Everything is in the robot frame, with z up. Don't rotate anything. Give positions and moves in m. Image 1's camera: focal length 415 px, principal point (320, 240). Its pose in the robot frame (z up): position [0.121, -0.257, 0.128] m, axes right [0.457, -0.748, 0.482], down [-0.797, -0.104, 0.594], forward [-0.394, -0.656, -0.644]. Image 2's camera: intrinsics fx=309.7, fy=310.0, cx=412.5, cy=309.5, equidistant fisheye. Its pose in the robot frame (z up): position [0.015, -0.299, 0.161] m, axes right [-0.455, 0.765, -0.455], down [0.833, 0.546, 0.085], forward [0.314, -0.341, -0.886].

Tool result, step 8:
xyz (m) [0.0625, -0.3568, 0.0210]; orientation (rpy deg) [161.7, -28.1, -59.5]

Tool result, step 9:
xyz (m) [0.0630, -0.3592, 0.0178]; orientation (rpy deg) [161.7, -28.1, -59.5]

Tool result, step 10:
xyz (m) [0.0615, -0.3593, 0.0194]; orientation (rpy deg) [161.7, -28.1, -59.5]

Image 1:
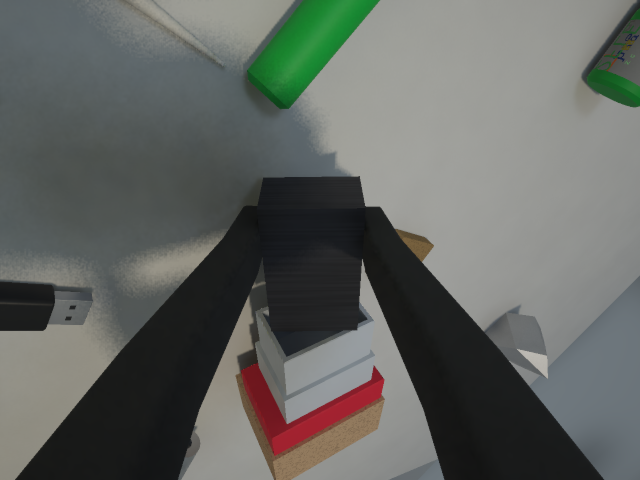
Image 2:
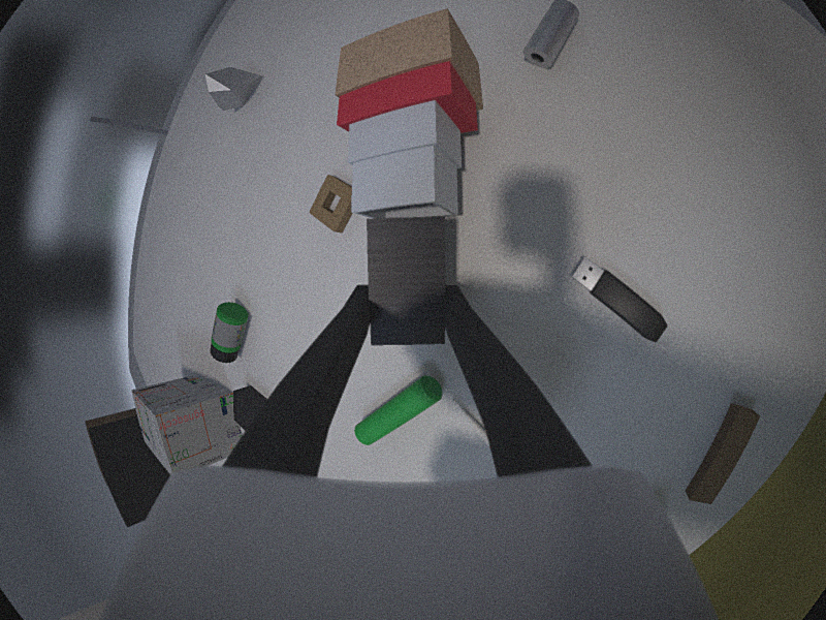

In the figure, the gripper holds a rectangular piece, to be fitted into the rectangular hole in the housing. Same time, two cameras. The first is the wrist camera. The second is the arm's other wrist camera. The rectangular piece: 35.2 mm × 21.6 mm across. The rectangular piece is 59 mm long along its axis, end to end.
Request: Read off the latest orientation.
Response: [161.7, -28.1, -59.5]
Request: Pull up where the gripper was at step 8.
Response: [0.0625, -0.3568, 0.0210]
